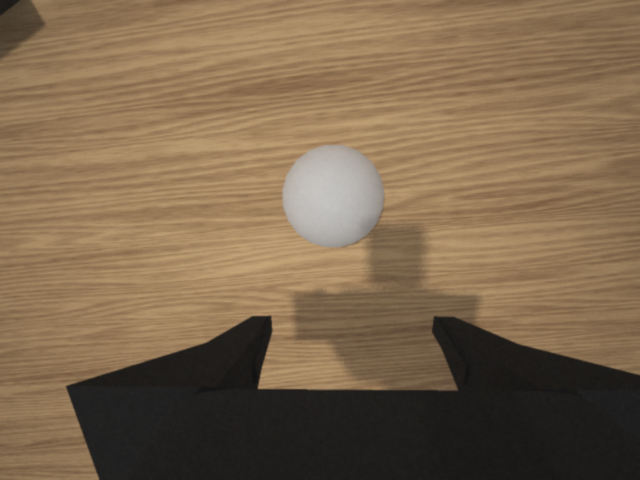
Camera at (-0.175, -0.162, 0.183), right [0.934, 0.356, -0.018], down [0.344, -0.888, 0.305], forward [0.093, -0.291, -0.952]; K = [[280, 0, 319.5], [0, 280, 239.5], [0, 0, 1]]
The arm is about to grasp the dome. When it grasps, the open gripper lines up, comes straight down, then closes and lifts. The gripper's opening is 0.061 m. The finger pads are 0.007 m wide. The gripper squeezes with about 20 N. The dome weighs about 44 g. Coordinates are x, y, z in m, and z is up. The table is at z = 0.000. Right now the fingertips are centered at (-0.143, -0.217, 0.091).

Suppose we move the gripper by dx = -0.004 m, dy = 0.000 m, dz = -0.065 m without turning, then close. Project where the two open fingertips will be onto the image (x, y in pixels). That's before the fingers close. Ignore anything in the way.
(285, 258) and (387, 258)

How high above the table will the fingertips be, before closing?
0.026 m

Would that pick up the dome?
No
